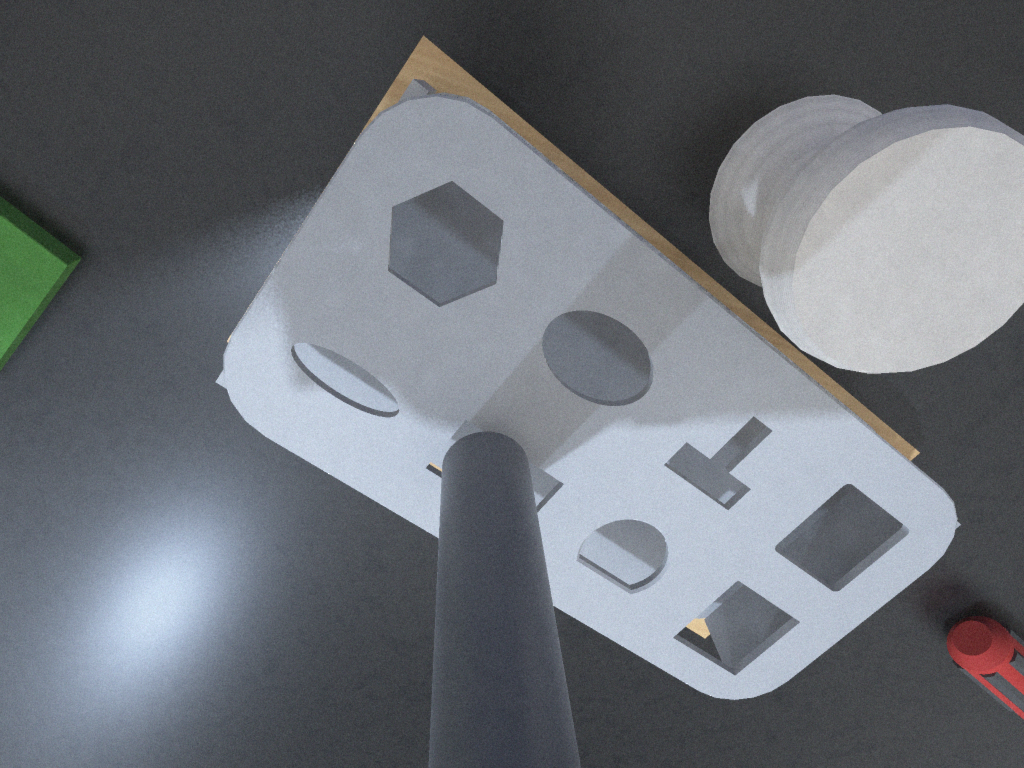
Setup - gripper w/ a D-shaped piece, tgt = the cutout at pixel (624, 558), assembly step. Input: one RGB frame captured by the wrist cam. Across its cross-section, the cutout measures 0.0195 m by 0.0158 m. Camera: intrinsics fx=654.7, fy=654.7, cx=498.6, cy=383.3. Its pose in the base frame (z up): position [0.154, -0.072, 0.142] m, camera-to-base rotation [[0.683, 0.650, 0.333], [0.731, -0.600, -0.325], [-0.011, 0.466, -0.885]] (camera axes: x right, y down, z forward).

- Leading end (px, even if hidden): [485, 467]
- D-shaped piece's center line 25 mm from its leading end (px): [490, 551]
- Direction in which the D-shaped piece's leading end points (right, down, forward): [-0.05, -0.44, 0.90]
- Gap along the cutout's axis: 0.4 mm
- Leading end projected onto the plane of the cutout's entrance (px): [485, 466]
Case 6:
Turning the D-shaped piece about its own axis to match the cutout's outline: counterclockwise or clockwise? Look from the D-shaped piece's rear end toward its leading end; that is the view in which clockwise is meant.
Clockwise
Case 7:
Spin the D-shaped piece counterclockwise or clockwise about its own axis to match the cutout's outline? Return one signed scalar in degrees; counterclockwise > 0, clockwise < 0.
-39
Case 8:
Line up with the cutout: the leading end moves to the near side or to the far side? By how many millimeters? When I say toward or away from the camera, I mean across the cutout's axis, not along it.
Far side, 29.2 mm
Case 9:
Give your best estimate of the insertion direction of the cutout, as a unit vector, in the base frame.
[0.01, -0.07, -1.00]
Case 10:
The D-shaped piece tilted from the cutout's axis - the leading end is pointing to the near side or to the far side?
Near side
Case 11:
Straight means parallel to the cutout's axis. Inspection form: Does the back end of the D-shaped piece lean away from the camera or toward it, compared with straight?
The back end leans 2° away from the camera.
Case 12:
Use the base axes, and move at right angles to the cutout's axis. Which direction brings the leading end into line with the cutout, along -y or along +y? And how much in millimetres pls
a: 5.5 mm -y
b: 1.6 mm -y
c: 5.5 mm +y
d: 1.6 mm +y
c
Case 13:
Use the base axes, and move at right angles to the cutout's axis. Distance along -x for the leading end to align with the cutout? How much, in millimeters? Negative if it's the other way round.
-37.8
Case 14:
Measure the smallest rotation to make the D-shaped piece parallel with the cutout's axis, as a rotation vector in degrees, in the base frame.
[0, -2, 0]
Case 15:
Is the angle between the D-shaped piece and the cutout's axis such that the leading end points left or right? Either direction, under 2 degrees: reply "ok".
ok
